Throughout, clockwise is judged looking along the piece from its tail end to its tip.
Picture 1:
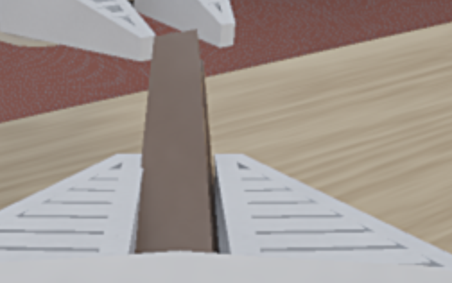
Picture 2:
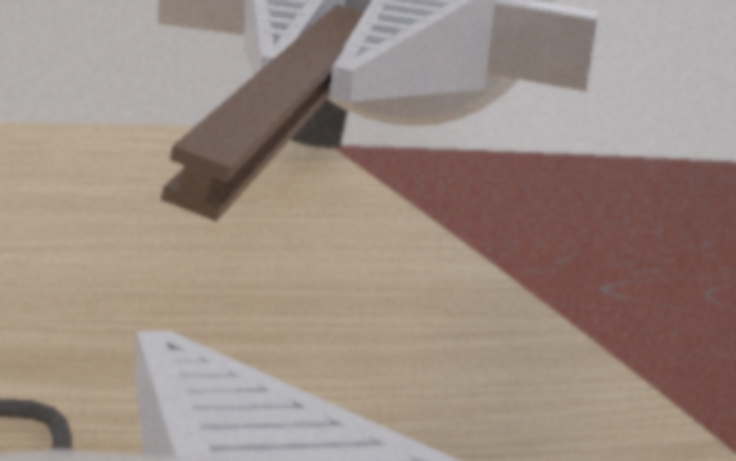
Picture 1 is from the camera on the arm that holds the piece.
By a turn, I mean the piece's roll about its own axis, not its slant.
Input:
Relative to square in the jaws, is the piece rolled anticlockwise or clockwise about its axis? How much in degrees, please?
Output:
Anticlockwise, 11°
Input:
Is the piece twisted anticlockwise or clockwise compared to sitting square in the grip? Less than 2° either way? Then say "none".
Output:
Anticlockwise
